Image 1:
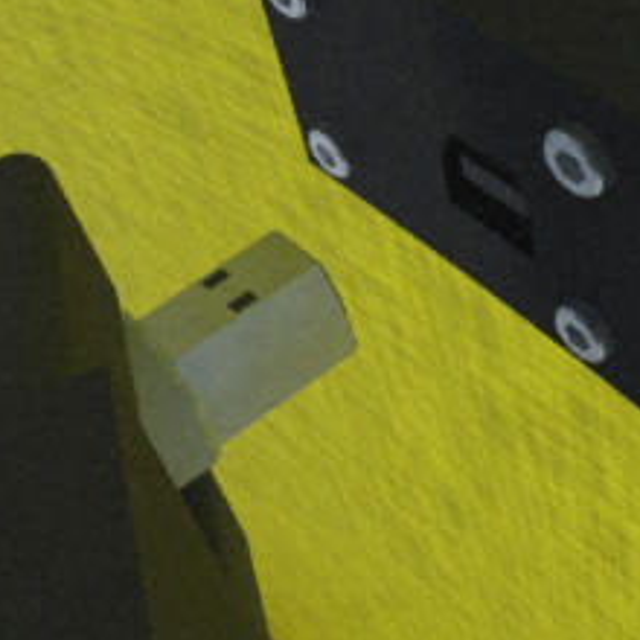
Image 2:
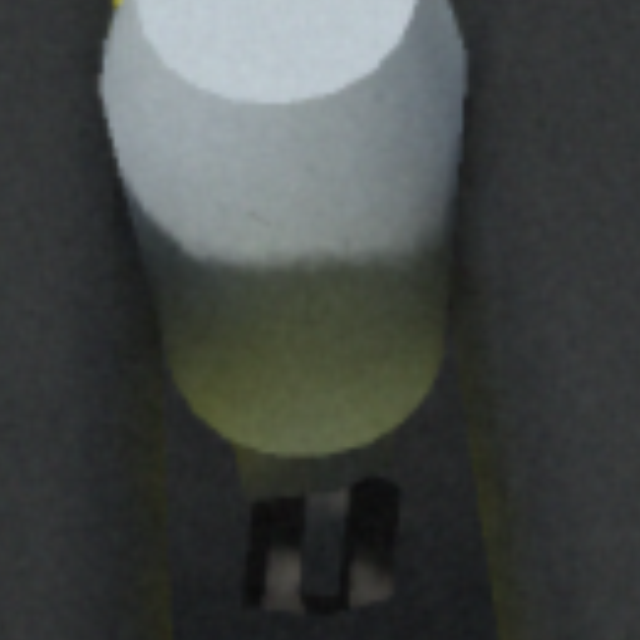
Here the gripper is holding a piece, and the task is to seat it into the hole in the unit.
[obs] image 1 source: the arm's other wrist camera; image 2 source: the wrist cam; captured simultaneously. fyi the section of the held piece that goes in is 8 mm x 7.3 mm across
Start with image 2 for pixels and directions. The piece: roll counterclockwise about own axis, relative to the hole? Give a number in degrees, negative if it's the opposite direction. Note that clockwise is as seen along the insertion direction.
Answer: +11
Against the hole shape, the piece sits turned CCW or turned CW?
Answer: CCW
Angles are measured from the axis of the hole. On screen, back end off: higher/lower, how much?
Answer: Higher, 4°
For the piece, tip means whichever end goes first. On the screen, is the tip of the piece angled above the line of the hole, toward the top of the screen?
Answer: No
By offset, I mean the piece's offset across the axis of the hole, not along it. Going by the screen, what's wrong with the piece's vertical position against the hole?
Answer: It's high
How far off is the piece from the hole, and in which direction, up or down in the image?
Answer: 3 mm up
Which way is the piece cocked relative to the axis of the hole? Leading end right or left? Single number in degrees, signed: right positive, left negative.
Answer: -2
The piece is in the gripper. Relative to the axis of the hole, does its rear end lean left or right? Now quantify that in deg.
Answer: Right, 2°
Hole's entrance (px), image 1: (486, 192)
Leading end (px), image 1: (314, 283)
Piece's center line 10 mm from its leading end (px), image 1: (194, 365)
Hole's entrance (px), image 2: (322, 535)
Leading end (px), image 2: (313, 417)
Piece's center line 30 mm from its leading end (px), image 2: (289, 144)
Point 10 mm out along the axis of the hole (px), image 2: (311, 493)
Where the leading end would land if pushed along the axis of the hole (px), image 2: (328, 482)
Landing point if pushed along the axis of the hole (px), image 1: (456, 172)
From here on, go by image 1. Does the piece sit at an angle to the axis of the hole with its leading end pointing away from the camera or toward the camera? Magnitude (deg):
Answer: Toward, 2°
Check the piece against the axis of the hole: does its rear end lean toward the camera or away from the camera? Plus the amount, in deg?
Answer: Away, 2°
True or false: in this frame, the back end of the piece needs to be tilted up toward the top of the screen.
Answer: False
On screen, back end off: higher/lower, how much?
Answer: Higher, 4°
